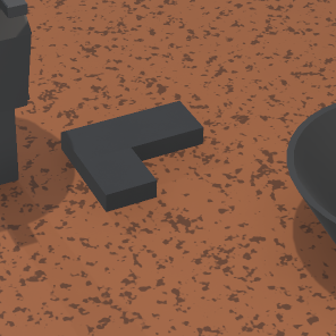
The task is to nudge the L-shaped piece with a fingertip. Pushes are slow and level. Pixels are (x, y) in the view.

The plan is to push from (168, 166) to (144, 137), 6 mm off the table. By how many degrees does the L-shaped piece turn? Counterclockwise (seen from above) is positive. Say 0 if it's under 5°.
16
